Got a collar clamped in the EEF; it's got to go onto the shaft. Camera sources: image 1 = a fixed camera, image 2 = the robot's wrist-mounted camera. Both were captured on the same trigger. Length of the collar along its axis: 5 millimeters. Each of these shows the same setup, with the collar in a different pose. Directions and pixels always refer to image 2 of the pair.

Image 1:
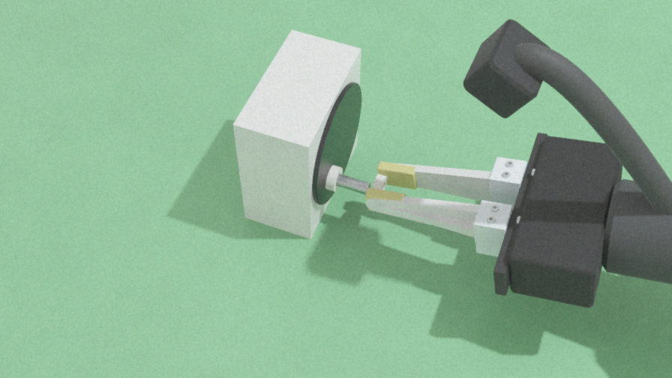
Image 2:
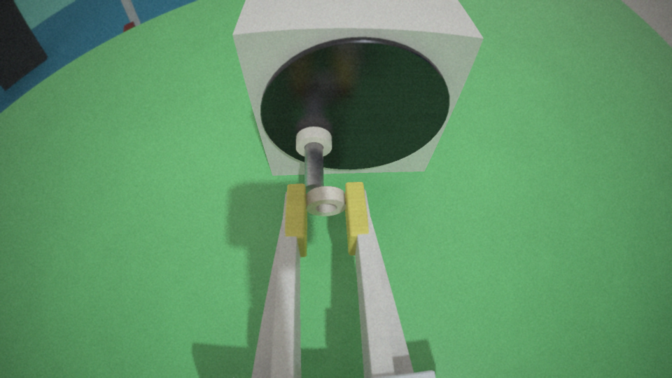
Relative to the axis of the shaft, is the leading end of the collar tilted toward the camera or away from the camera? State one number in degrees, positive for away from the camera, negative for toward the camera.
0.0

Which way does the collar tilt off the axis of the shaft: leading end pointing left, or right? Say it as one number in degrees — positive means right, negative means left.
-1.6

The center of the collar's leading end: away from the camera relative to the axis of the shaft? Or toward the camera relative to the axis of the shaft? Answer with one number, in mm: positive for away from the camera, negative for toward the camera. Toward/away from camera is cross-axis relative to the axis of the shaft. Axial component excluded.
+1
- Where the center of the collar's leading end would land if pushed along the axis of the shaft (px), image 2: (325, 190)
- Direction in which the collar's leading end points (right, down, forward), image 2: [-0.07, -0.88, 0.47]

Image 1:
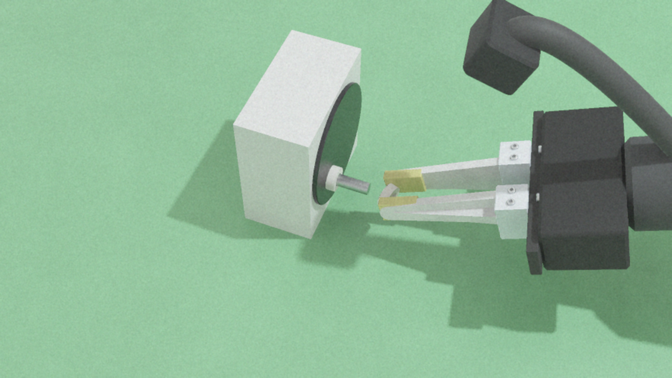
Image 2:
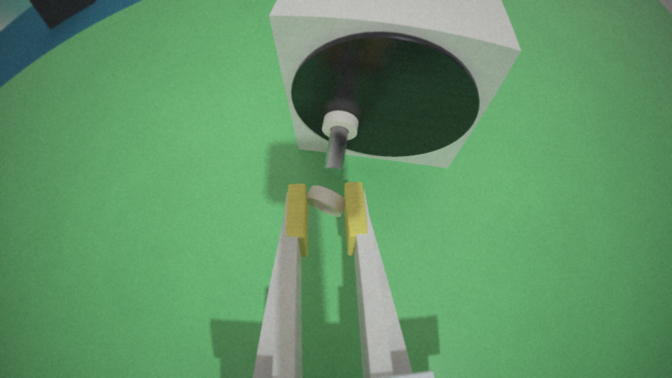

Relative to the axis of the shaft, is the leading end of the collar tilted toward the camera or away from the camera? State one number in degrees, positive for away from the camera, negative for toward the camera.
-4.4

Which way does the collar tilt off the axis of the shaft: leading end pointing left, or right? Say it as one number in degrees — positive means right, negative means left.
+16.0

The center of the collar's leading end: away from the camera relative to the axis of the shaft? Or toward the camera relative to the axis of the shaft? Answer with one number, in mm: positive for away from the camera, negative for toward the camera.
0
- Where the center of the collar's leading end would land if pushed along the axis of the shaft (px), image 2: (332, 171)
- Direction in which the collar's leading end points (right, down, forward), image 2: [0.41, -0.86, 0.30]

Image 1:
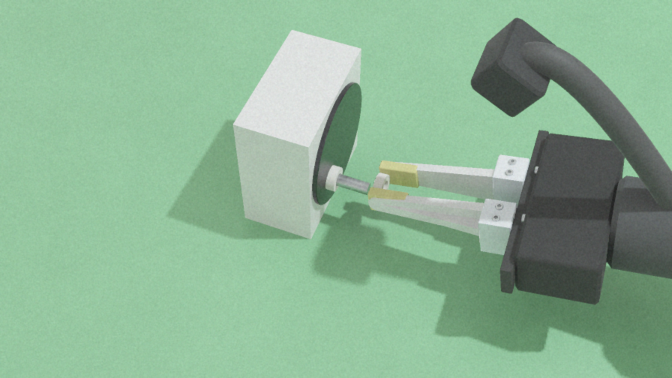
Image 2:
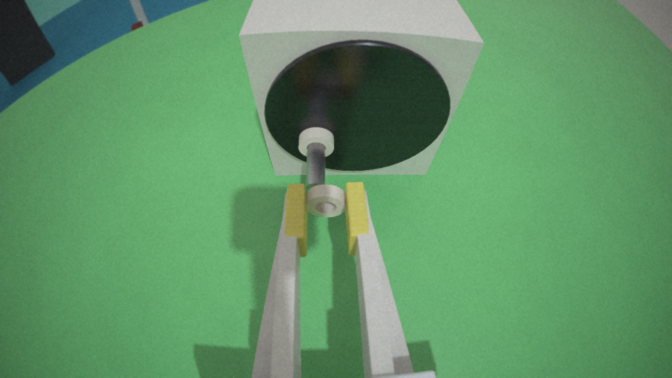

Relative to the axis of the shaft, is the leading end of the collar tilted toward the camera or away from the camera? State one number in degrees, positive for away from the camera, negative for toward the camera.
+5.8

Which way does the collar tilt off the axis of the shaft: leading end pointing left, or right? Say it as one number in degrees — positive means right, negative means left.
+2.1

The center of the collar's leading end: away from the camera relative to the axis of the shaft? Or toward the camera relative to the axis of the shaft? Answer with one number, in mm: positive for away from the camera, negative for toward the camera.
-1
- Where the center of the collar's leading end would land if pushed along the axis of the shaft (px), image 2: (326, 187)
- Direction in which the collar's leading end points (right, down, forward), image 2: [0.02, -0.82, 0.57]

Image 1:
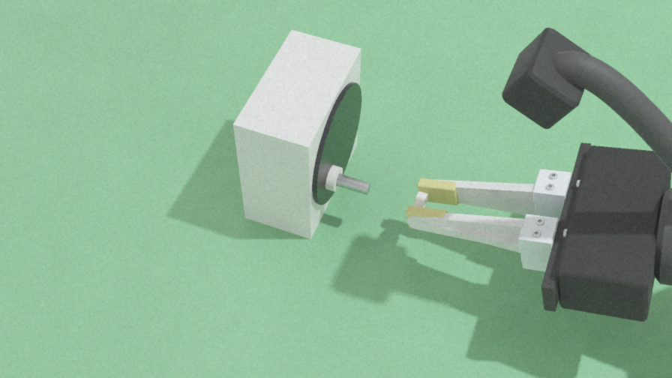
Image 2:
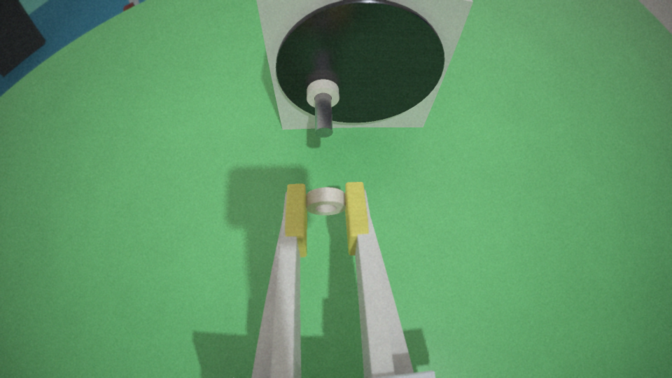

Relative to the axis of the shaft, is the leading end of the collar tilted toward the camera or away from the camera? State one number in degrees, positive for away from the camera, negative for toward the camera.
0.0

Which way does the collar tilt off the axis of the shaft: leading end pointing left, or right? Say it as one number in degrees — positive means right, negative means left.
0.0

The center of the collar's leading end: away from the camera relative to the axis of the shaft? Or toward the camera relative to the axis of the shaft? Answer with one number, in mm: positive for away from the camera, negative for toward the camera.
0
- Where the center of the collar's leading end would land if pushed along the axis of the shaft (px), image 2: (323, 132)
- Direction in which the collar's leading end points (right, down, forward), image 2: [-0.04, -0.91, 0.41]

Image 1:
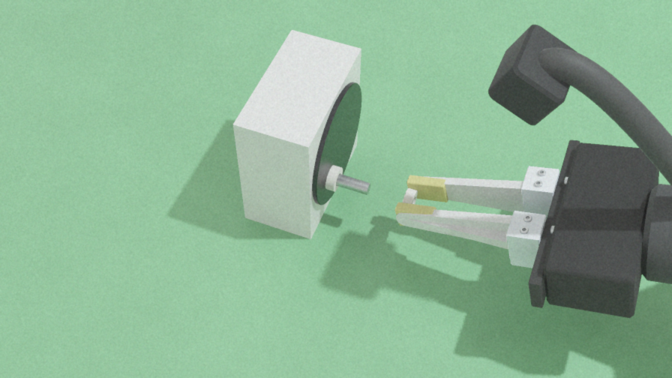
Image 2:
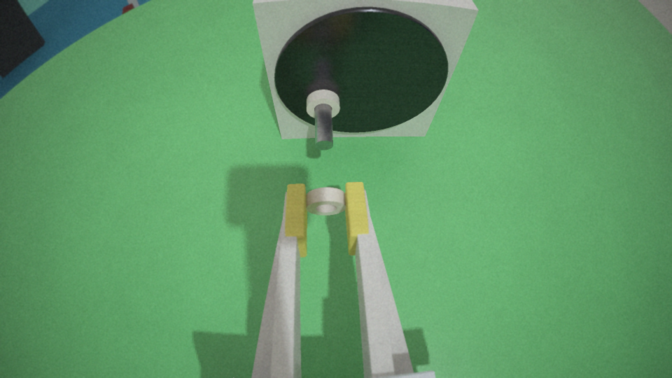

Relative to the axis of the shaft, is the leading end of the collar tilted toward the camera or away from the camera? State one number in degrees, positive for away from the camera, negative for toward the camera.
+0.2

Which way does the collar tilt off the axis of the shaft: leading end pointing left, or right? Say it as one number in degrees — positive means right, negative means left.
-0.2

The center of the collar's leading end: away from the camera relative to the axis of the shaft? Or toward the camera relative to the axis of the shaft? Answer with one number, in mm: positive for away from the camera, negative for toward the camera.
0
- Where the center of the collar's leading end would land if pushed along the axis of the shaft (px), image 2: (324, 145)
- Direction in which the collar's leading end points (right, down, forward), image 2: [-0.05, -0.91, 0.42]
